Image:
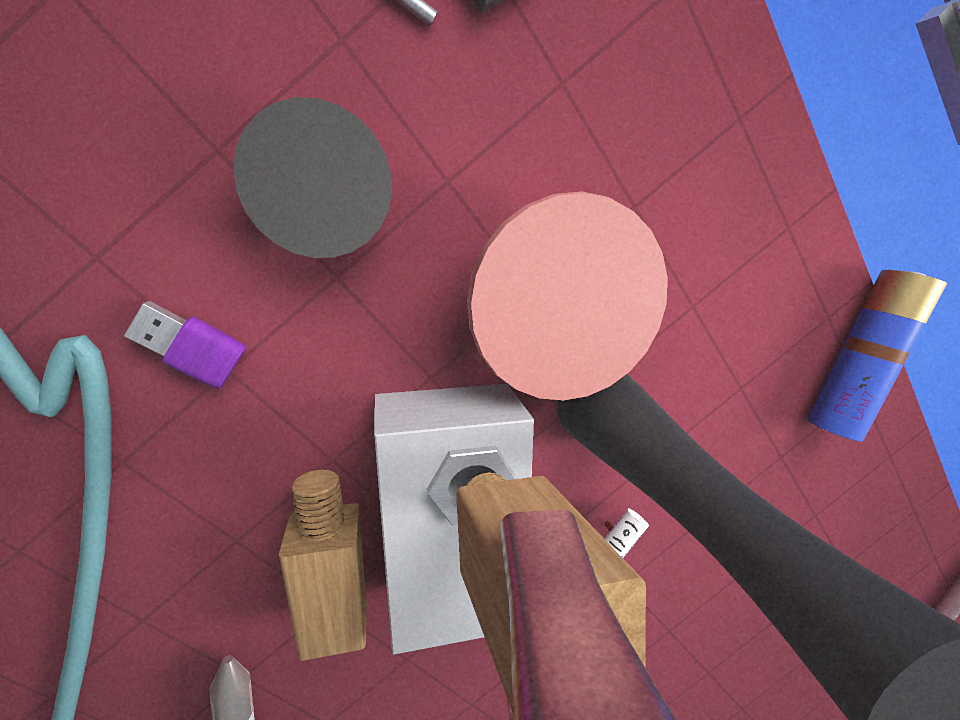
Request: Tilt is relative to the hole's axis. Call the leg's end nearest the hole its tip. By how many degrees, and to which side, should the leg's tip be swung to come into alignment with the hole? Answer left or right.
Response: 5 degrees, right
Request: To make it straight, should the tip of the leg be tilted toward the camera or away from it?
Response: The tip should be tilted 10° toward the camera.
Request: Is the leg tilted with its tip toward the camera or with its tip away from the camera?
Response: It's tilted 10° with its tip away from the camera.
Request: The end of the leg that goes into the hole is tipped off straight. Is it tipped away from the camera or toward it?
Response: away
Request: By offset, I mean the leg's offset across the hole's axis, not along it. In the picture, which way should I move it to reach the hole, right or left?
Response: left
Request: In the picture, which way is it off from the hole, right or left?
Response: right
